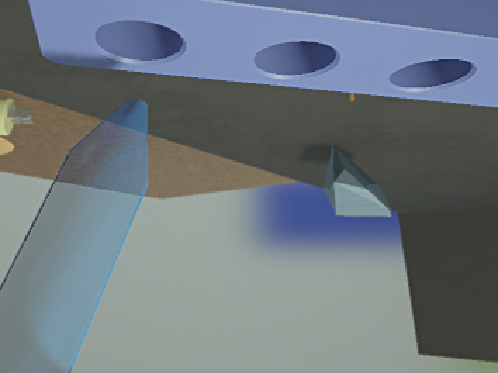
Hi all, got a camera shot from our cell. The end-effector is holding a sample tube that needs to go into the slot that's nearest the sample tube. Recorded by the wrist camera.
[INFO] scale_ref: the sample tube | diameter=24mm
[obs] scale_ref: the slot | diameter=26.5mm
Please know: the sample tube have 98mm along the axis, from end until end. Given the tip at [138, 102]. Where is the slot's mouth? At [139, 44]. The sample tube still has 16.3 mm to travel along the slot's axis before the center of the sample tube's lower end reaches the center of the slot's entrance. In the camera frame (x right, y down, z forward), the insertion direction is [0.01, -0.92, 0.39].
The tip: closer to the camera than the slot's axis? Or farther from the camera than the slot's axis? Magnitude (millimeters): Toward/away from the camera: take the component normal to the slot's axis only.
farther, 6.0 mm
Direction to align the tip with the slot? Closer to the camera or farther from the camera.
closer
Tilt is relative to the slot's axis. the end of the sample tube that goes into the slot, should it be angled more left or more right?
left
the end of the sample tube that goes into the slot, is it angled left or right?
right
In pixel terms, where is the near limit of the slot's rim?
[140, 22]
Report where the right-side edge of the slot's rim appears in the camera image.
[182, 48]
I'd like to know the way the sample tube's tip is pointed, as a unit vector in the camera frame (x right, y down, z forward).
[0.33, -0.84, 0.43]
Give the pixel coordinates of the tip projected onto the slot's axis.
[135, 95]
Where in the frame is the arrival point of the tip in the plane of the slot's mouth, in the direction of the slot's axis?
[142, 53]
